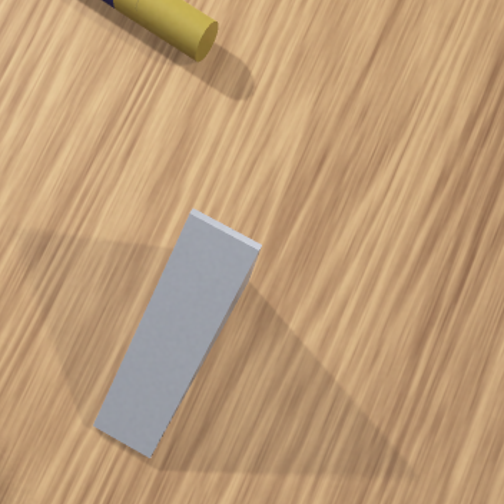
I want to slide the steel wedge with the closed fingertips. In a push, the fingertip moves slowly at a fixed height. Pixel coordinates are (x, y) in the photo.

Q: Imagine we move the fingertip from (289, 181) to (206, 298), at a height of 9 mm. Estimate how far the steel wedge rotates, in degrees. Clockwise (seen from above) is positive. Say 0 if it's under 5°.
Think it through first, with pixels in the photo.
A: In the photo, it goes mostly down.
The center of mass is at (186, 319).
The push's line passes through the center of mass.
Pushing down, through the center of mass, slides it with almost no turn.
Answer: 0
